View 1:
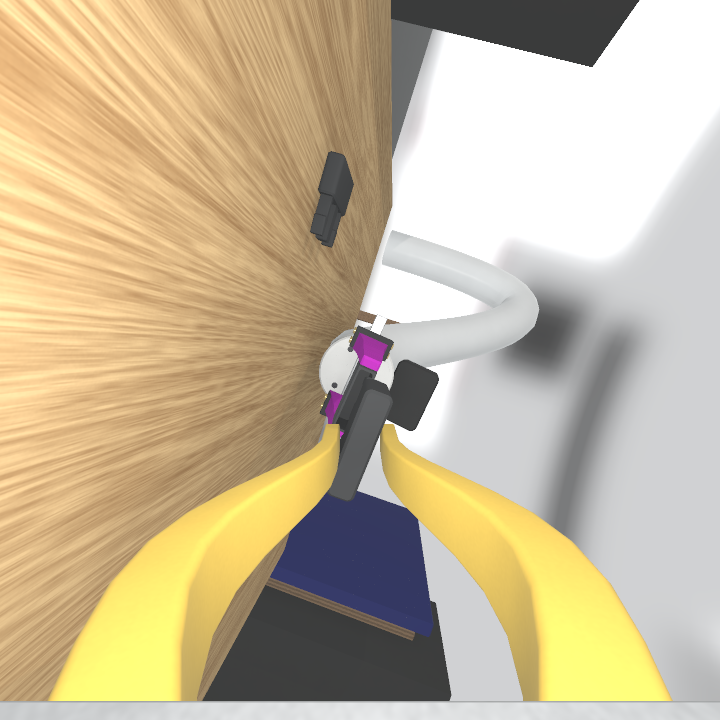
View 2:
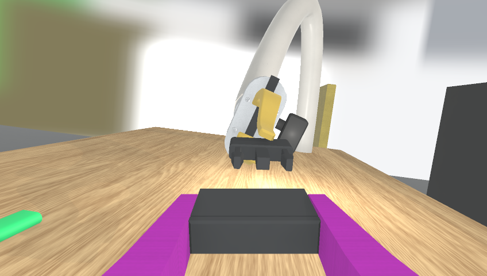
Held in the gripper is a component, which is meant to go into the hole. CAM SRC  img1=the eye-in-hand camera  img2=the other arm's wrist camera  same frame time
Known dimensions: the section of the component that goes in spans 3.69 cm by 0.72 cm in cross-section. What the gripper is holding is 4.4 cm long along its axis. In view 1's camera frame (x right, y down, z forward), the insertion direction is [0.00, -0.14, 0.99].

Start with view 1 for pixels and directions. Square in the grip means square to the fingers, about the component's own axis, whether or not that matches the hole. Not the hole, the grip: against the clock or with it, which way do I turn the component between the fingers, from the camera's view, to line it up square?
against
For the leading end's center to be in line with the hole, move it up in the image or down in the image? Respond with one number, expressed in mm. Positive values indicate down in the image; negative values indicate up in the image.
6.9
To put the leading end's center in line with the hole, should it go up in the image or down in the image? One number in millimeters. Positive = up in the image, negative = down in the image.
-6.9
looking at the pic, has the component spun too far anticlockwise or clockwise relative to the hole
anticlockwise
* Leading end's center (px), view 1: (359, 412)
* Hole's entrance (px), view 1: (353, 400)
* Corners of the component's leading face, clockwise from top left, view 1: (365, 376), (379, 381), (353, 447), (339, 441)
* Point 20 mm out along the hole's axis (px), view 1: (353, 409)
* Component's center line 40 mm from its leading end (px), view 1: (359, 443)
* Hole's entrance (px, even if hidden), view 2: (252, 202)
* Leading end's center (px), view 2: (263, 163)
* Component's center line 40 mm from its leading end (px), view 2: (259, 146)
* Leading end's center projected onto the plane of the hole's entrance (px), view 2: (271, 201)
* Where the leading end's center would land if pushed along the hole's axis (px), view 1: (359, 389)
